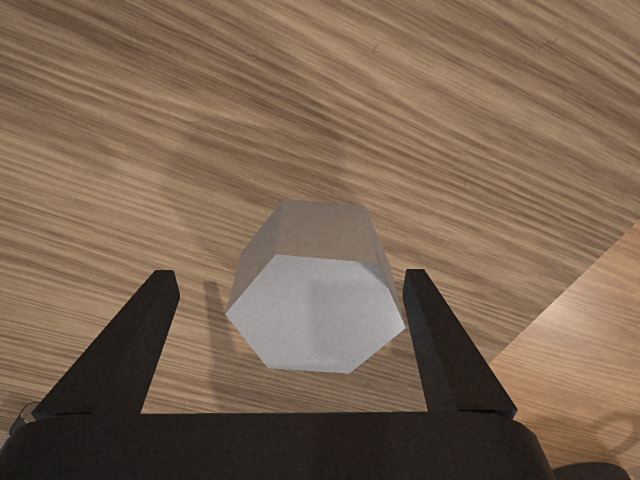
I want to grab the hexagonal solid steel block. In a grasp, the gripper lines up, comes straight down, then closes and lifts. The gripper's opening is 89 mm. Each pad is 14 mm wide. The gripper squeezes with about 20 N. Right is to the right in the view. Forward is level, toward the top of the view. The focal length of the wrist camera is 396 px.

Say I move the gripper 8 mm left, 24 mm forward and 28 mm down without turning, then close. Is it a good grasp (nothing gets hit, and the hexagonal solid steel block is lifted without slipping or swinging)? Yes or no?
No

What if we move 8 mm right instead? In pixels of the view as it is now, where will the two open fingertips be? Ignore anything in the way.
(197, 282) and (424, 281)

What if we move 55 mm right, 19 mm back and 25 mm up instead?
(319, 365) and (559, 363)

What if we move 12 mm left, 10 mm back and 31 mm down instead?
(174, 256) and (364, 256)

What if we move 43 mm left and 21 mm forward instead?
(45, 239) and (292, 239)
